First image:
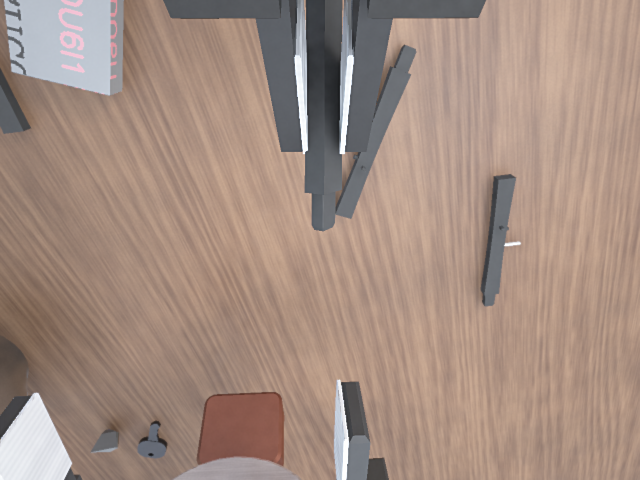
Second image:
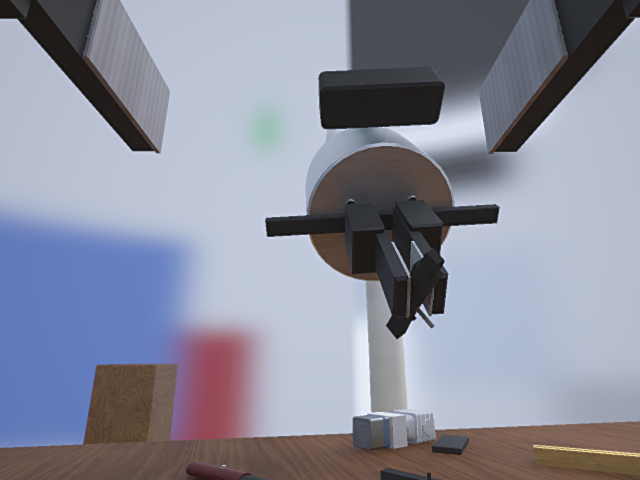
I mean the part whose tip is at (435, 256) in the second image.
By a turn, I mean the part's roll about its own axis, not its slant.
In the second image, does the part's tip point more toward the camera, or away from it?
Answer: toward
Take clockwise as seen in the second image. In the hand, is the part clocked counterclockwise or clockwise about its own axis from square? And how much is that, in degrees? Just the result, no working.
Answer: counterclockwise, 31.5°
